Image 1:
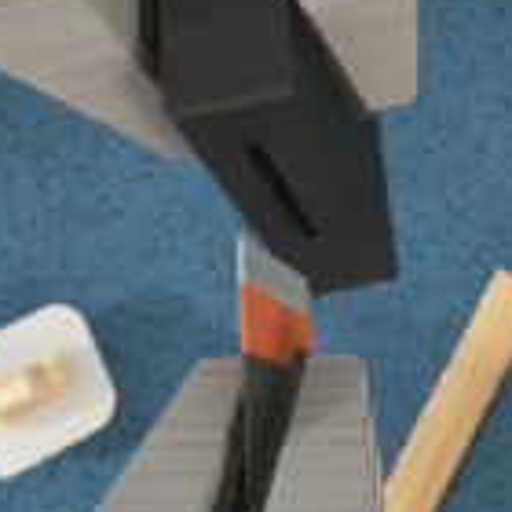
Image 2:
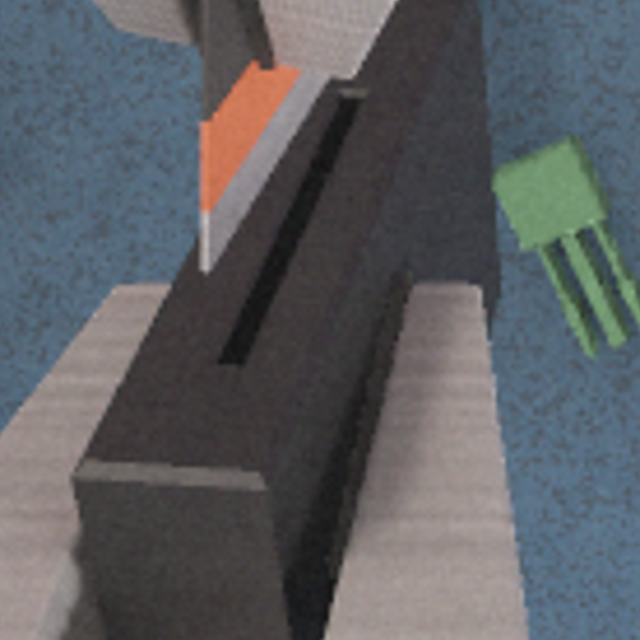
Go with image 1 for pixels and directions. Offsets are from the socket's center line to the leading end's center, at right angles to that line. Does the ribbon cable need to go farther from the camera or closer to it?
Farther from the camera, by 3.5 mm.

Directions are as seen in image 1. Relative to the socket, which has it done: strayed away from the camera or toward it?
toward

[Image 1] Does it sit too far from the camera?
No.

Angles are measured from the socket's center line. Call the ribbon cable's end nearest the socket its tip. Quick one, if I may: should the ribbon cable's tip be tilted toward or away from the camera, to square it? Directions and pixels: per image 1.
Away

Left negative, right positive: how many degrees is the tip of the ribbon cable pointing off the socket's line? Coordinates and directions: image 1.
2°

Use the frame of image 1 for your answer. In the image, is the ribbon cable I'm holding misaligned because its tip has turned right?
Yes

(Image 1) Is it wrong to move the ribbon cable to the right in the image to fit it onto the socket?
No
